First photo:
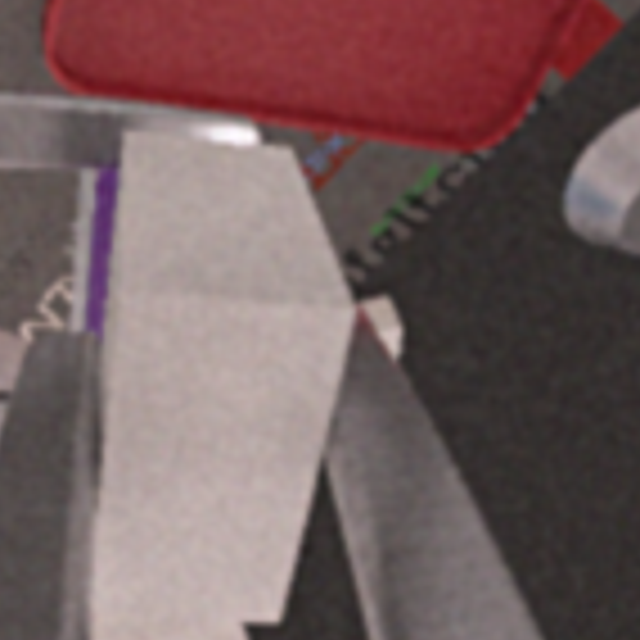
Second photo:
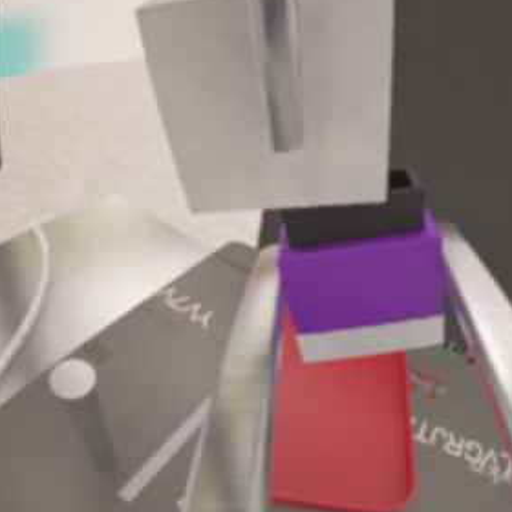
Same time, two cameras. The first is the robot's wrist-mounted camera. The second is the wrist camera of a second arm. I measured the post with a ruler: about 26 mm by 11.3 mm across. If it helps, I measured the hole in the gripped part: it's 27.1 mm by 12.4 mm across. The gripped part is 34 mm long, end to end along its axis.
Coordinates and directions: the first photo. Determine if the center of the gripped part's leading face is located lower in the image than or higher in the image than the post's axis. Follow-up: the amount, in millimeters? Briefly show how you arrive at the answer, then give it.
Leading end at [188, 278], post at [211, 342]
Gap along the axis ≈ 5.6 mm
Pushed straight on, it lands at [173, 259]
Its miss has a component of 88.0 px toward the top of the picture
Scale that way ≈ 8.07 px/mm
Offset = 88.0 / 8.07 = 10.9 mm
=> 10.9 mm higher
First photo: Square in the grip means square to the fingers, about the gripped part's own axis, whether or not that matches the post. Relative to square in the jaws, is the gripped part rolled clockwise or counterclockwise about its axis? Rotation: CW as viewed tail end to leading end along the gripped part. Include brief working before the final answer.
Across its leading end, its midline runs from [109, 271] to [266, 285]
Square in the fingers, that would run from [110, 287] to [266, 269]
So it's rolled about 13° clockwise
=> Clockwise
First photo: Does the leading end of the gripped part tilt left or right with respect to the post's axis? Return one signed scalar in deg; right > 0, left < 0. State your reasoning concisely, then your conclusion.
Leading end at [188, 278]
30 mm back along its center line: [206, 449]
If it were straight, that would be at [299, 419]
The difference has a component of 88.7 px left
At about 11.75 px/mm, that's 88.7 / 11.75 = 7.5 mm
Its tail end leans asin(7.5 / 30) = 14° that way, so its leading end points right
=> 14
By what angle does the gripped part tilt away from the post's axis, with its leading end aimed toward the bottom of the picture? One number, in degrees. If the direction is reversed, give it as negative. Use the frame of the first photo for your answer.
-4
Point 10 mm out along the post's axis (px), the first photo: [241, 382]
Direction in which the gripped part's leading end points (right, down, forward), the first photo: [-0.05, -0.50, 0.87]
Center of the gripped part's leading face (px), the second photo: [288, 177]
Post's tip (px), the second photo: [349, 185]
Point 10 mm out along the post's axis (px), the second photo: [342, 135]
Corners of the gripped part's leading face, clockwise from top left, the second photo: [210, 158], [373, 146], [385, 202], [191, 215]
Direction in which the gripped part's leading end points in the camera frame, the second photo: [0.01, 0.72, 0.69]
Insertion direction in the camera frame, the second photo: [0.12, 0.86, 0.50]
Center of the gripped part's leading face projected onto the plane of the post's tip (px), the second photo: [294, 206]
